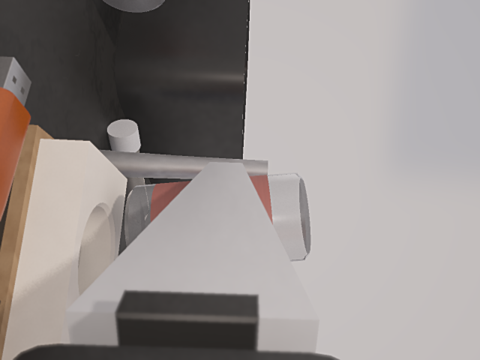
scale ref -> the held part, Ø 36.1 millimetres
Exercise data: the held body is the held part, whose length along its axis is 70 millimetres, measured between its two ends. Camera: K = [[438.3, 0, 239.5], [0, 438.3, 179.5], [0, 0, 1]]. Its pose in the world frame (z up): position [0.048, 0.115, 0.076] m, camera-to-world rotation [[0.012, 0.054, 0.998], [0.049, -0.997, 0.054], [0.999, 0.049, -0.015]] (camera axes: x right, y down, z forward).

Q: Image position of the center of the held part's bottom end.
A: (136, 229)

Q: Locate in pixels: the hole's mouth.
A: (98, 256)

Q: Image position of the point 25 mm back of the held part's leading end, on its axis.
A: (196, 224)

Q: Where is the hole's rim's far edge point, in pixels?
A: (113, 255)

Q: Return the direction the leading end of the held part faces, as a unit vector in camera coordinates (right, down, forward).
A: [-1.00, 0.08, 0.02]

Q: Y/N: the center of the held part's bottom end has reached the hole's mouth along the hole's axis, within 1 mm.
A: no

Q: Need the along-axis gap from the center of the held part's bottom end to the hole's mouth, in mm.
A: 10

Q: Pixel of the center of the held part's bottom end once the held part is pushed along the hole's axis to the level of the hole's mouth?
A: (112, 228)

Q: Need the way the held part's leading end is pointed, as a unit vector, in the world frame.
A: [0.02, -0.13, -0.99]

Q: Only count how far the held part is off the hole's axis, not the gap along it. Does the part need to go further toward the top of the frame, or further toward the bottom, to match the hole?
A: Further toward the bottom

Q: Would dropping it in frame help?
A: Yes

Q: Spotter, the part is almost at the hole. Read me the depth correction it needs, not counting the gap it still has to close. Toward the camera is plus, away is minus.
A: +14 mm

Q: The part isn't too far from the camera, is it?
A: Yes, it is.

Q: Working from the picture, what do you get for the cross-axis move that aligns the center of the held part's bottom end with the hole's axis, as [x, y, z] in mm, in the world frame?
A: [-15.2, -9.9, 0.0]

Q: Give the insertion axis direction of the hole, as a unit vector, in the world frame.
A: [0.00, 0.00, -1.00]
